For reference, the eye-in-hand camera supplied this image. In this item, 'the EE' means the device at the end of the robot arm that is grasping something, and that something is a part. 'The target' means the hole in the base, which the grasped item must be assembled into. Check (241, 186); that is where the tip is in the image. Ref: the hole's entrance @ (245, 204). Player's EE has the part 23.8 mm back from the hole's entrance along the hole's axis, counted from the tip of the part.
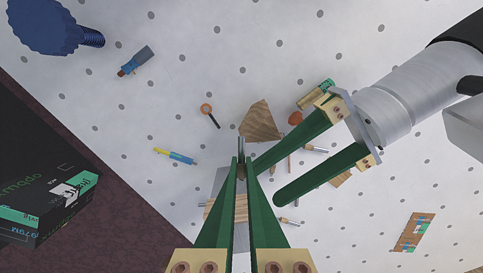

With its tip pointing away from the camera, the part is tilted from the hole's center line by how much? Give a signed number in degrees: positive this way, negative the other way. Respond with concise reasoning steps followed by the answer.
If it were straight, the part would be seen about 54° from end-on
It's seen about 60° from end-on
Its rear end leans 60 - 54 = 6° farther from the camera, so its tip points closer to the camera
Answer: -6

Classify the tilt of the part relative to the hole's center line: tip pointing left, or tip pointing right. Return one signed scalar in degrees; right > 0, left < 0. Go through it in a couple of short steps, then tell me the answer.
Tip at (241, 186)
30 mm back along its center line: (241, 155)
If it were straight, that would be at (235, 157)
The difference has a component of 6.2 px right
At about 1.16 px/mm, that's 6.2 / 1.16 = 5.3 mm
Its rear end leans asin(5.3 / 30) = 10° that way, so its tip points left
Answer: -10

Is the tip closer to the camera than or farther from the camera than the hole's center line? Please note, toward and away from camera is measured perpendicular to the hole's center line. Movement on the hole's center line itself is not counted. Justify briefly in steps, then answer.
Tip at (241, 186), hole at (245, 204)
Gap along the axis ≈ 23.8 mm
Pushed straight in, it lands at (245, 206)
Its miss has a component of 2.1 px closer to the camera
Scale that way ≈ 0.74 px/mm
Offset = 2.1 / 0.74 = 2.8 mm
Answer: Closer
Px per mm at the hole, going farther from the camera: 0.7
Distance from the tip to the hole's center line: 2.8 mm
